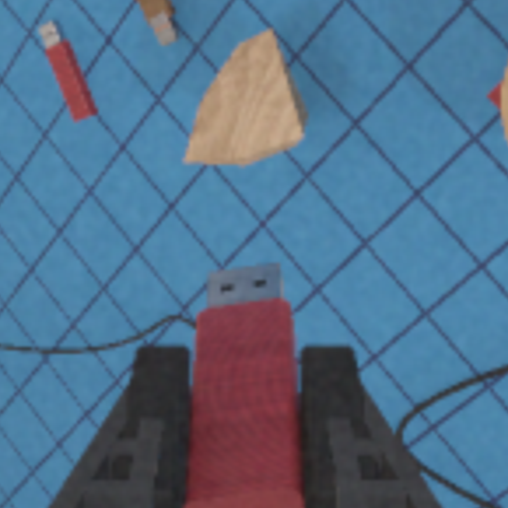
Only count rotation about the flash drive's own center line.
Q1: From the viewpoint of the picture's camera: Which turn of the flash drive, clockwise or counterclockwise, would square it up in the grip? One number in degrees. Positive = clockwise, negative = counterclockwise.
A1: 10
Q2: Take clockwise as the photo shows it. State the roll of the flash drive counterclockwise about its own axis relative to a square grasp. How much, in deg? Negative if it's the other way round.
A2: 10
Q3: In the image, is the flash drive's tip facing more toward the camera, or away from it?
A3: away
